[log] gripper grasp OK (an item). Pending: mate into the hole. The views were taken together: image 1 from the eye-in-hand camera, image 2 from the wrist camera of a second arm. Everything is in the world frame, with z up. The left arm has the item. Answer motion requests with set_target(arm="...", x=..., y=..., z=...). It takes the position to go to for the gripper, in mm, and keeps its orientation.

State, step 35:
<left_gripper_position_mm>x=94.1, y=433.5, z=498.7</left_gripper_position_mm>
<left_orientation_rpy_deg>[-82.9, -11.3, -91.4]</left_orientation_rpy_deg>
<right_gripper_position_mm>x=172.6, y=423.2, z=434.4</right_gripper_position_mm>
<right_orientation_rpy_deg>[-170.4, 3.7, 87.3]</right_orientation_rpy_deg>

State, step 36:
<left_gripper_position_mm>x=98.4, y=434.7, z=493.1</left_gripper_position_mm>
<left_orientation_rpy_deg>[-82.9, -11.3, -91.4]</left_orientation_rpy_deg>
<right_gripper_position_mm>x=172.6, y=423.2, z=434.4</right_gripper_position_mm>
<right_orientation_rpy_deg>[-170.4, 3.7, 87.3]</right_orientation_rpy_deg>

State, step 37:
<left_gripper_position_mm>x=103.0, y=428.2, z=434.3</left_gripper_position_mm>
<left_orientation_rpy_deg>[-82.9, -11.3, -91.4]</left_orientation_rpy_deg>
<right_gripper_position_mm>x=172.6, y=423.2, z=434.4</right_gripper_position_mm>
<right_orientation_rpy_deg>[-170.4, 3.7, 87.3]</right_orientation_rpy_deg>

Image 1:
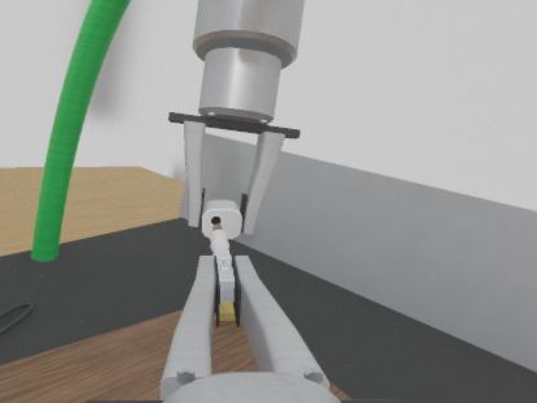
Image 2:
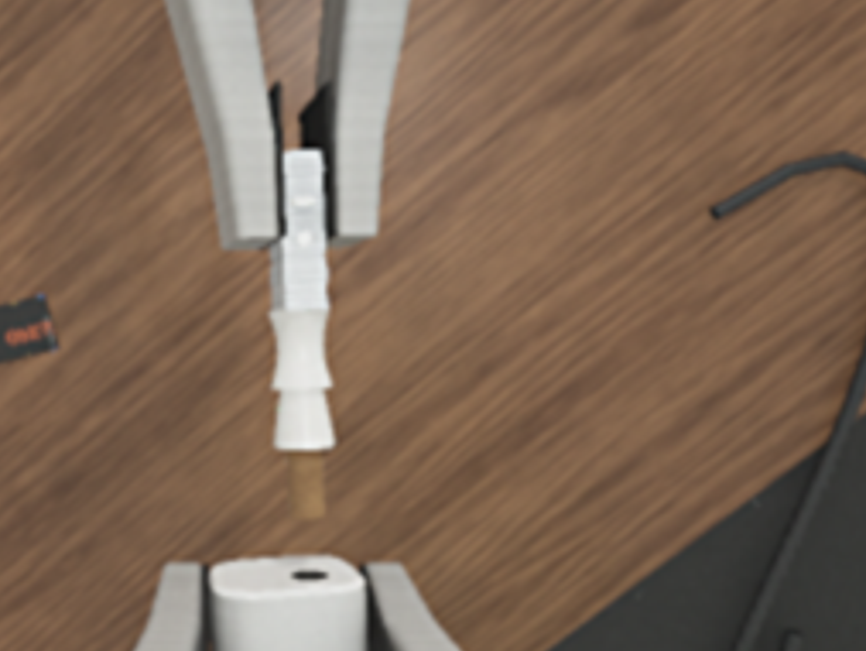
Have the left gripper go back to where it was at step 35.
set_target(arm="left", x=94.1, y=433.5, z=498.7)
